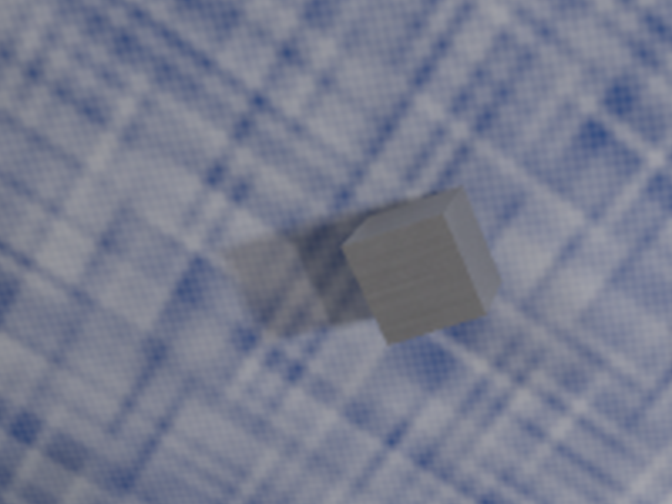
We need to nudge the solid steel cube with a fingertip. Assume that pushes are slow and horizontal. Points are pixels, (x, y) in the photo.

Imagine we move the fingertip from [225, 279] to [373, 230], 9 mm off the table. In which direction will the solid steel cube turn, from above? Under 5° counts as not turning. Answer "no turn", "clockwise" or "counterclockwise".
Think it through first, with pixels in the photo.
In the photo, it goes mostly right.
The center of mass is at [425, 264].
The push's line passes above the center of mass.
Pushing right, above the center of mass, turns it clockwise.
Answer: clockwise
